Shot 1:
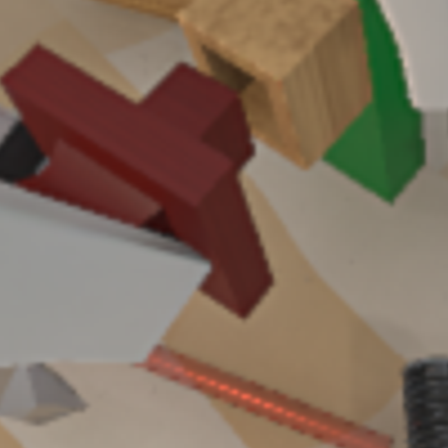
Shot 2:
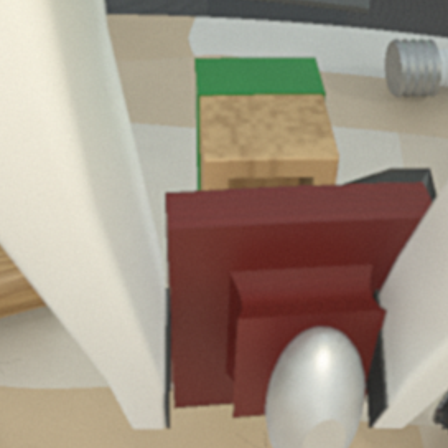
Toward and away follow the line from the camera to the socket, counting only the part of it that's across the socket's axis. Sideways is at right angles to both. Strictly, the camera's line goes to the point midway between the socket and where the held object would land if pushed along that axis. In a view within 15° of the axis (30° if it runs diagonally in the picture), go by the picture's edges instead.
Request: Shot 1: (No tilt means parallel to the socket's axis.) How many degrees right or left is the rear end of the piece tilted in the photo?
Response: 2° right.

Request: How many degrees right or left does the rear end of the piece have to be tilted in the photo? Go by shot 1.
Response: 2° left.

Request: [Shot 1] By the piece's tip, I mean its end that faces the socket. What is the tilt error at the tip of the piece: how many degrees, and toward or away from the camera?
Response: 3° away from the camera

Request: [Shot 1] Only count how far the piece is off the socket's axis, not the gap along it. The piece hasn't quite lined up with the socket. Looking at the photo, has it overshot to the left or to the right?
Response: It has overshot to the left.

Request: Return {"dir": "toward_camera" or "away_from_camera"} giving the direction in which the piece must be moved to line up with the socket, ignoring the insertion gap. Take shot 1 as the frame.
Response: {"dir": "away_from_camera"}

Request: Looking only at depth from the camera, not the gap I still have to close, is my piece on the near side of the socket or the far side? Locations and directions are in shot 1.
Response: It's on the near side.

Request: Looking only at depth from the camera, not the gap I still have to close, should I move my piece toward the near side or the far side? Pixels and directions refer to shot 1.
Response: Toward the far side.
